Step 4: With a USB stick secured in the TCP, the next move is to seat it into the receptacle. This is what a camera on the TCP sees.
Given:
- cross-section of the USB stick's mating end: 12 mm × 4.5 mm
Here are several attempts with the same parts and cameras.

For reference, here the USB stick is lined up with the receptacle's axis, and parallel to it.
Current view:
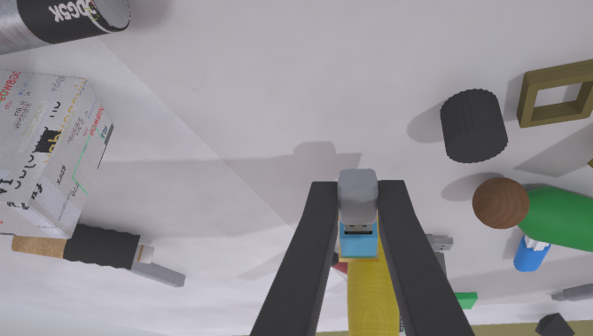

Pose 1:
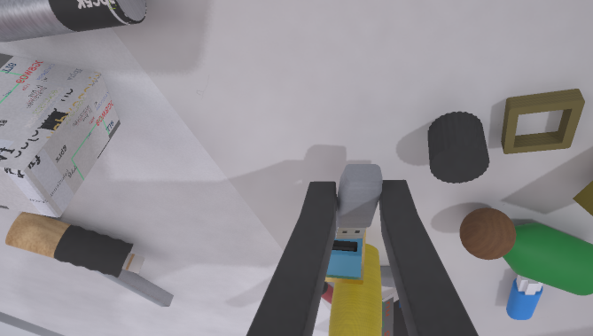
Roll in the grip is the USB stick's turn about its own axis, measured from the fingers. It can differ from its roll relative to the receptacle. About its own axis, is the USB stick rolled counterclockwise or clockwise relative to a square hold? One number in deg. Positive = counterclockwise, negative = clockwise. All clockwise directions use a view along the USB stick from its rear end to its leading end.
+6.4
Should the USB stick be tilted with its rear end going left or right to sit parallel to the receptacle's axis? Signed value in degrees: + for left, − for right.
+7.5
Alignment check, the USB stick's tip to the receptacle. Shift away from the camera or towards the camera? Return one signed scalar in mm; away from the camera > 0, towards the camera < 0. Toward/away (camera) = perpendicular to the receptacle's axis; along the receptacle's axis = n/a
-0.8
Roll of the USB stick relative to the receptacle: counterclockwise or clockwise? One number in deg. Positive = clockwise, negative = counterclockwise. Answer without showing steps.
-10.6

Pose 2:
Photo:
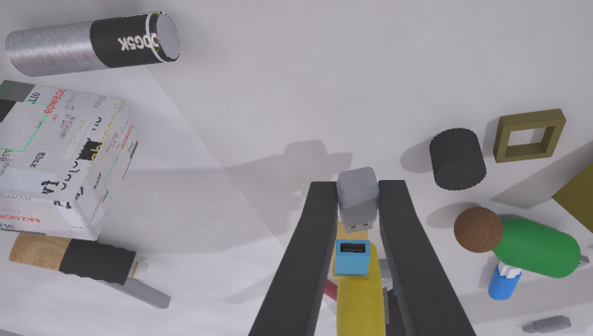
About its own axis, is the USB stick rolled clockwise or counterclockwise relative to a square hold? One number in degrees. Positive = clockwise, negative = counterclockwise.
-11.2
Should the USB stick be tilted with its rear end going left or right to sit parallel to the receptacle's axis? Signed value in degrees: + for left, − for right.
-3.5
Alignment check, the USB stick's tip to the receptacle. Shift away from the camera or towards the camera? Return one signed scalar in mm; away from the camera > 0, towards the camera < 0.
+1.1
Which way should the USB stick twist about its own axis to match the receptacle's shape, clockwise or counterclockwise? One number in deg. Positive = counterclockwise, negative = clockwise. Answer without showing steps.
-11.2

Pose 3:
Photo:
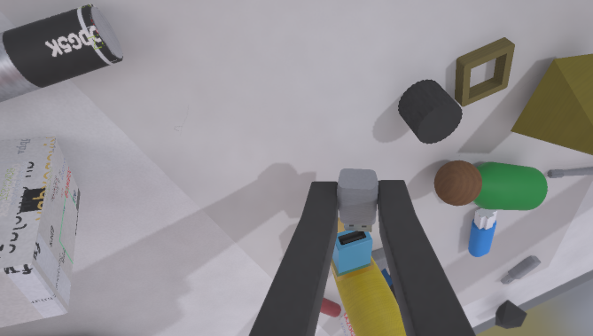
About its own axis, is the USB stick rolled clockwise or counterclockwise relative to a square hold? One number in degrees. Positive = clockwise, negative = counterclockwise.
+5.0
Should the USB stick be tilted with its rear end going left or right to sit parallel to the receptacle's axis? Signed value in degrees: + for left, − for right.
-1.9
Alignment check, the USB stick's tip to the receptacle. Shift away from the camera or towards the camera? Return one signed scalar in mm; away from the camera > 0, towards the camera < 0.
+0.4
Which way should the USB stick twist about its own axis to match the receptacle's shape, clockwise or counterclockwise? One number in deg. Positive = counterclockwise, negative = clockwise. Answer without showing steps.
+26.4

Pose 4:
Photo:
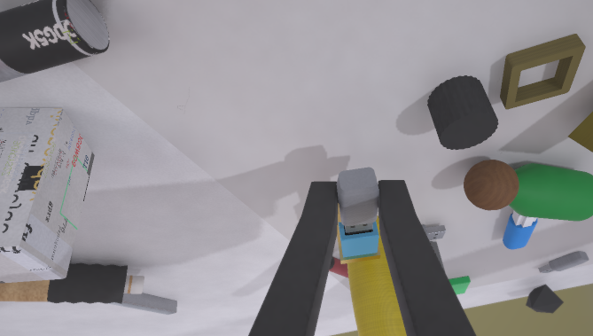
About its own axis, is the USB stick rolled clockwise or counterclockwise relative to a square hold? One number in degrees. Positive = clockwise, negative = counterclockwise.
-8.3
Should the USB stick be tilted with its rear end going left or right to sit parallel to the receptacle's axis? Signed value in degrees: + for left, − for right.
-0.1
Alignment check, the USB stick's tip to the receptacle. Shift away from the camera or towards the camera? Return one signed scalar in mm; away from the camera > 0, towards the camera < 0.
0.0
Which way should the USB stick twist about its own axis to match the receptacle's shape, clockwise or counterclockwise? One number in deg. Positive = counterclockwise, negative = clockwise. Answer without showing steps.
0.0

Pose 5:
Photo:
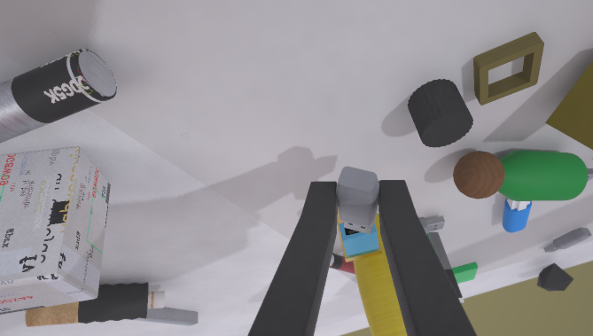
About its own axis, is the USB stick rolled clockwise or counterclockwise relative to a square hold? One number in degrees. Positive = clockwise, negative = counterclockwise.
+17.2
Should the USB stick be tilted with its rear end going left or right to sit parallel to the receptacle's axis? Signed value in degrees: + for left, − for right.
+3.9
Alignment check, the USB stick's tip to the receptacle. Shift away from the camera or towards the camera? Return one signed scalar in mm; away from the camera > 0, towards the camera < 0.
+5.3
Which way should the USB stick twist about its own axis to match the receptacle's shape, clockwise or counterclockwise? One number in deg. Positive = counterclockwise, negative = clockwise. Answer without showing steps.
+29.7

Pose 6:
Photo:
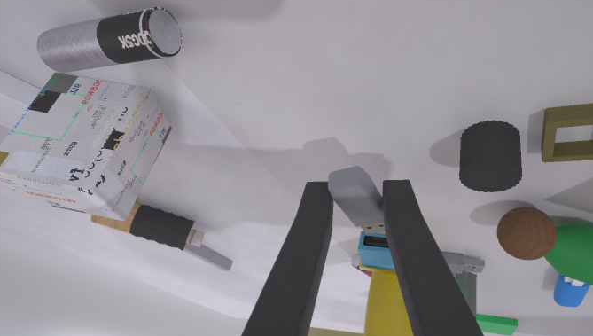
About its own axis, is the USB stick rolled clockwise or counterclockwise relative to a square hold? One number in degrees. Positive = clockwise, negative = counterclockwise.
+0.6
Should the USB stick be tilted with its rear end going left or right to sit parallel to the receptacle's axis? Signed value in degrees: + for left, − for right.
-13.7
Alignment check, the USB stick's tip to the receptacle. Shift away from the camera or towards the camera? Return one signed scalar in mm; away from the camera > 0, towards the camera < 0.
+0.3
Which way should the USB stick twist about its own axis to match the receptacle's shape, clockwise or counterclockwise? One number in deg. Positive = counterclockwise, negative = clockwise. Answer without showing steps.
-10.0

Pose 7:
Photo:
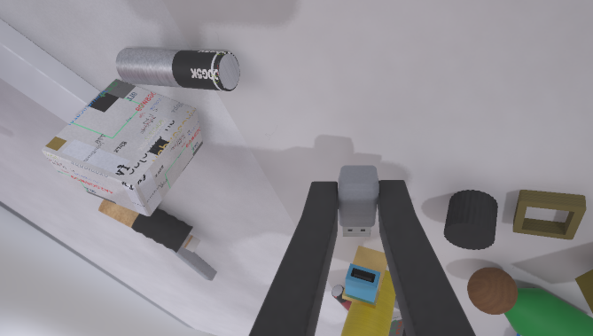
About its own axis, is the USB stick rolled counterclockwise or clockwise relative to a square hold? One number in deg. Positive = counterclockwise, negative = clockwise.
+0.1
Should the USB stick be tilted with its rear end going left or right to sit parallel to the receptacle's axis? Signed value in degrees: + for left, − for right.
0.0
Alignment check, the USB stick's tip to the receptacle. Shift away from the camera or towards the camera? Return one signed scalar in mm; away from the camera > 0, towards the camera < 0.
-0.3
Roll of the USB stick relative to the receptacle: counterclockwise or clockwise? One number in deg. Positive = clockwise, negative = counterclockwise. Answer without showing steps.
-17.2
